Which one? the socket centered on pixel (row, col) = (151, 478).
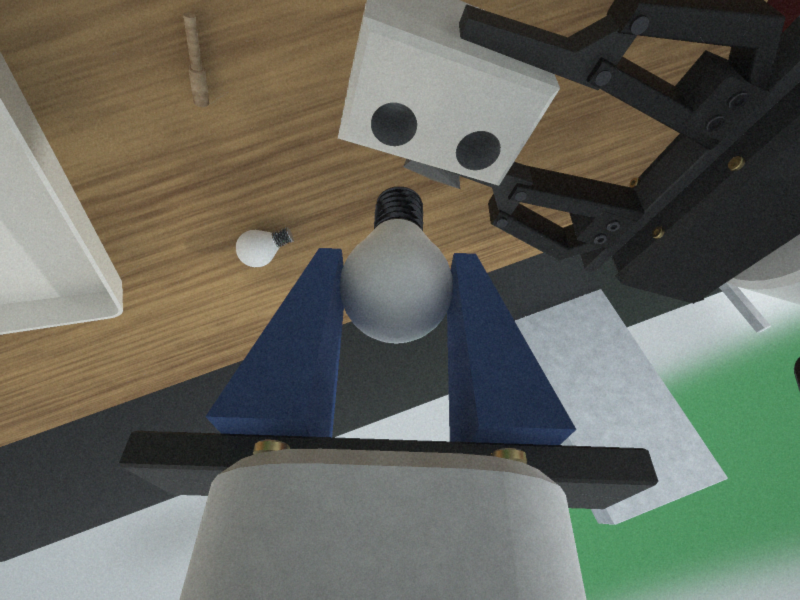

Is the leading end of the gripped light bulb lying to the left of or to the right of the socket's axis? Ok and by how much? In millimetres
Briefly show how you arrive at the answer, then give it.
Leading end at (399, 204), socket at (478, 151)
Gap along the axis ≈ 31.0 mm
Pushed straight in, it lands at (401, 143)
Its miss has a component of 75.9 px to the left
Scale that way ≈ 2.98 px/mm
Offset = 75.9 / 2.98 = 25.5 mm
So: 25.5 mm left

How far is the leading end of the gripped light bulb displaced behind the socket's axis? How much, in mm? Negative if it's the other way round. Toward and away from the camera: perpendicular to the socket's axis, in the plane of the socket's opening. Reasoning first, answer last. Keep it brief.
Leading end at (399, 204), socket at (478, 151)
Gap along the axis ≈ 31.0 mm
Pushed straight in, it lands at (401, 143)
Its miss has a component of 16.0 px toward the viewer
Scale that way ≈ 2.64 px/mm
Offset = 16.0 / 2.64 = 6.1 mm
So: -6.1
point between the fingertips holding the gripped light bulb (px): (397, 269)
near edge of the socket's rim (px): (478, 131)
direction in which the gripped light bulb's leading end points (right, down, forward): [0.03, -0.80, 0.59]
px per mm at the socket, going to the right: 3.0
